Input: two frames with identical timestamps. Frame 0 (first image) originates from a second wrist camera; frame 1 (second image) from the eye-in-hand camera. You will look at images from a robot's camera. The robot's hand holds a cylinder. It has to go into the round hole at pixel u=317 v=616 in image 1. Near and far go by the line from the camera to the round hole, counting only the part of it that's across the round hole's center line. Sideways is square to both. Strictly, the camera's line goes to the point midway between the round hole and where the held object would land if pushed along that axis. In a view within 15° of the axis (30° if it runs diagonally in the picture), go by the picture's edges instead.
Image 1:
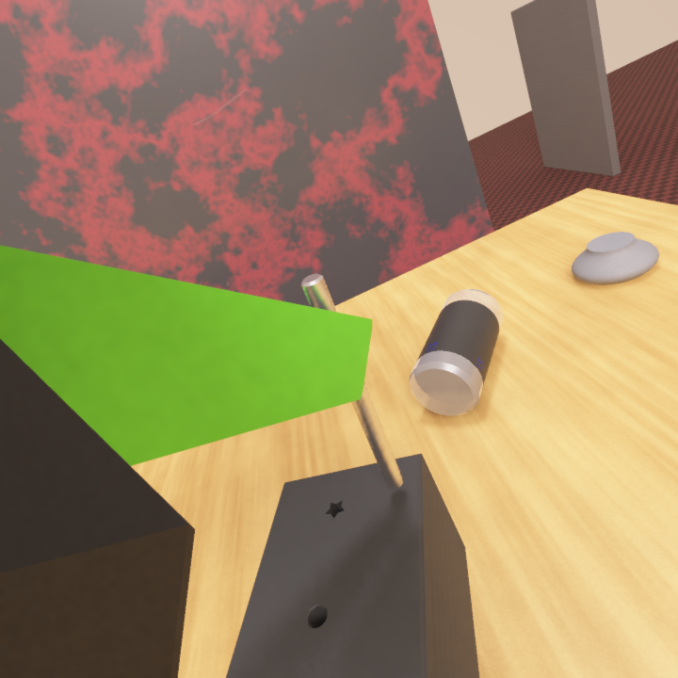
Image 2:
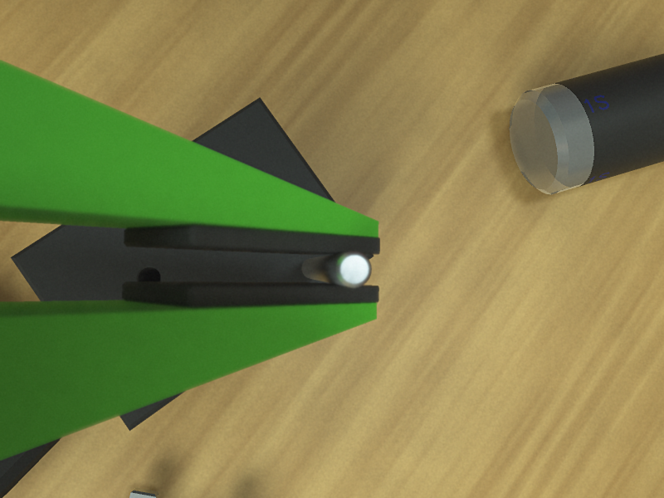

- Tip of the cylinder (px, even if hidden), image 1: (395, 483)
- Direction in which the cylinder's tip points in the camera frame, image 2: [-0.12, 0.03, 0.99]
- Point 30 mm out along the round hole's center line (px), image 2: (117, 262)
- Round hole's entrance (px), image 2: (149, 278)
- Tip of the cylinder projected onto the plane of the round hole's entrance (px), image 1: (400, 493)
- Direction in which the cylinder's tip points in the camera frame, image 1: [0.33, 0.80, 0.50]
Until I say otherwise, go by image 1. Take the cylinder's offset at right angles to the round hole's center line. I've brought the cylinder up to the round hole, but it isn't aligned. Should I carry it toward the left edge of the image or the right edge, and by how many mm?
The left edge, 30.8 mm
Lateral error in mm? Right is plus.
30.8 mm
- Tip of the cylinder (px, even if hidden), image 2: (311, 268)
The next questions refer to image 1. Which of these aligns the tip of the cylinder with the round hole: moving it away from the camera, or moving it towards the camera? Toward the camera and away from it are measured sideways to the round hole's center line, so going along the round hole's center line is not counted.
Towards
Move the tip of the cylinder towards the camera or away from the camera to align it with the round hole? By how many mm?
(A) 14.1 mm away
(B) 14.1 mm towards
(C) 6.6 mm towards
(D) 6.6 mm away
B
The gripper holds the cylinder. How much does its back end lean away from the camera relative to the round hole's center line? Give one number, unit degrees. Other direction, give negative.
-5.3
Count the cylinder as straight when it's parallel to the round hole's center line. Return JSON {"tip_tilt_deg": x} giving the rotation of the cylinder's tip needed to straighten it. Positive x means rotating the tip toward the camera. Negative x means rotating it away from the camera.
{"tip_tilt_deg": 5.3}
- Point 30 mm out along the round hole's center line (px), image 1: (248, 526)
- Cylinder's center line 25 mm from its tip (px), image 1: (365, 410)
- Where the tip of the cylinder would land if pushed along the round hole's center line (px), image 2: (310, 270)
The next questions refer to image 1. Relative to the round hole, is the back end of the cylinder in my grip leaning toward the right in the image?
Yes
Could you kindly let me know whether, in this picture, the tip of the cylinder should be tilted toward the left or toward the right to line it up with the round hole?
The tip should be tilted toward the right.
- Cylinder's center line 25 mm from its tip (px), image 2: (324, 268)
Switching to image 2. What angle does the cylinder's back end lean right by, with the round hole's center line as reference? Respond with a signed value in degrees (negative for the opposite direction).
0.7
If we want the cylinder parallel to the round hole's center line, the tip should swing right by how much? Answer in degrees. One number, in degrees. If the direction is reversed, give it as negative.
0.7
